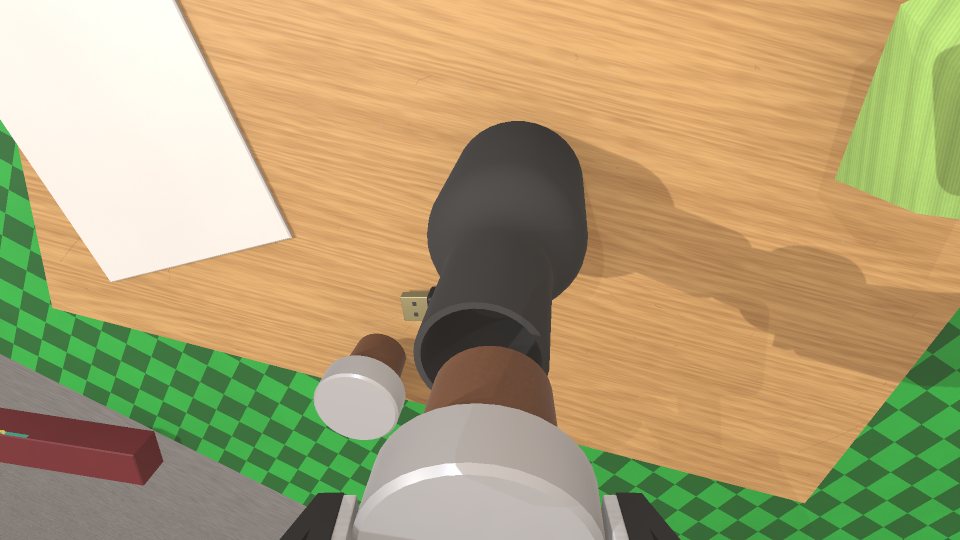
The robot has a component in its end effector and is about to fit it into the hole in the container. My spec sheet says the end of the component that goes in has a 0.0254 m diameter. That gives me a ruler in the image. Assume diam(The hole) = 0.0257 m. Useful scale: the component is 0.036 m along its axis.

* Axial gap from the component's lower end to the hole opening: 8.3 mm
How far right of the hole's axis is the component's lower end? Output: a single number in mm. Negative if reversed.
3.7
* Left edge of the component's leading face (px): (433, 386)
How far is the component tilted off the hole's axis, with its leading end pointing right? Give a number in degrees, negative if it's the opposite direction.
-3
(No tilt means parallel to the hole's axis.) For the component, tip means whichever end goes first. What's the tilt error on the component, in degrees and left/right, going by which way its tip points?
3° left
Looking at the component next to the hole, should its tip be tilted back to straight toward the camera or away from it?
Its tip should be tilted back toward the camera.
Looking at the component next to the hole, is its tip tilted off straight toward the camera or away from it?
Its tip is tilted off away from the camera.
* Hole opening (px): (480, 360)
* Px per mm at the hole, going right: 4.8
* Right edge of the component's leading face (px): (551, 406)
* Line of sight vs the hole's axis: 39°
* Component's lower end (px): (492, 396)
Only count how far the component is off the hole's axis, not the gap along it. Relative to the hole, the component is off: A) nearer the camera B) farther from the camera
B
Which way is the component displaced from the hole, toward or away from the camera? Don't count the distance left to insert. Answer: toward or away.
away
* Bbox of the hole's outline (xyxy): [420, 308, 542, 407]
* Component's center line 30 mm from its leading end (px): (480, 525)
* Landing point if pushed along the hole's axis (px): (496, 369)
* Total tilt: 4°
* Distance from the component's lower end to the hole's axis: 4.0 mm
